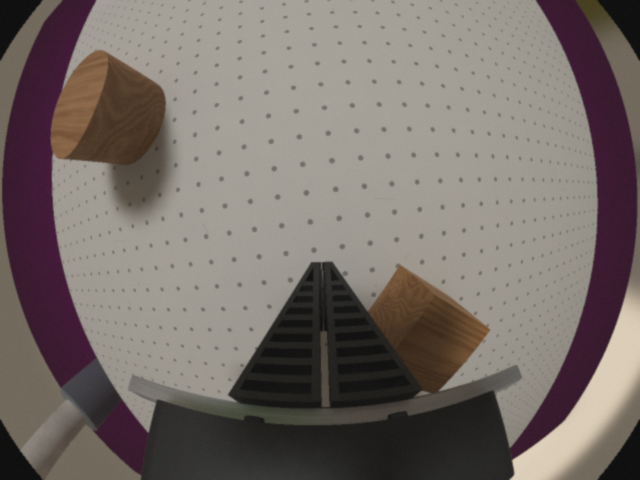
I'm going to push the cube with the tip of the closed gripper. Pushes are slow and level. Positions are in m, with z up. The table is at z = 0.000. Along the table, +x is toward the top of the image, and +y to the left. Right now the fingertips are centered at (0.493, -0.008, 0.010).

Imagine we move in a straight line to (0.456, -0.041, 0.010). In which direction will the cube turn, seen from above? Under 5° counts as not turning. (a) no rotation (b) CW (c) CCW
c
